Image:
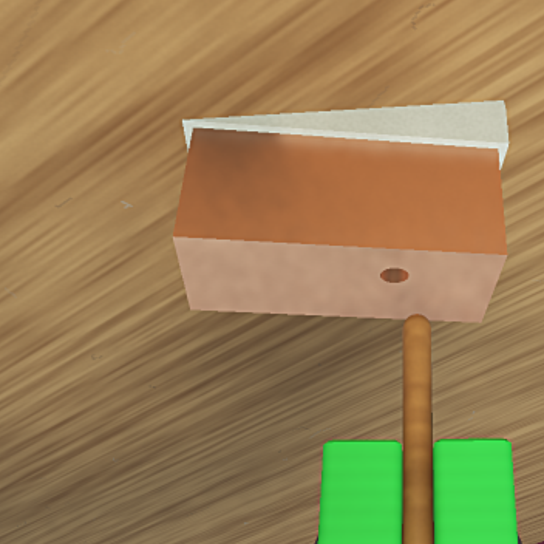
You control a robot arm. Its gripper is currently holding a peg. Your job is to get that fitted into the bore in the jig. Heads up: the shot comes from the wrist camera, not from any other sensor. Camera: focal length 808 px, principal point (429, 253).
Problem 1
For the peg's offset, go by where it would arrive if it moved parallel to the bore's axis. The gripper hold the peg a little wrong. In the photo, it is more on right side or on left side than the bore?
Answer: Right side

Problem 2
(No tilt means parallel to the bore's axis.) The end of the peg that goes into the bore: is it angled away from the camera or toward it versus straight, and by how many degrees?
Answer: Toward the camera, 2°

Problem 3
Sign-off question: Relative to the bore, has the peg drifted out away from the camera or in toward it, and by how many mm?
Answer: Out away from the camera, 2 mm

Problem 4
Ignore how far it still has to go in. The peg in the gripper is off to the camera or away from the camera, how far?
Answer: Away from the camera, 2 mm.

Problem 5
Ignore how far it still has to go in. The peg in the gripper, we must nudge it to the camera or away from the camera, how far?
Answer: To the camera, 2 mm.
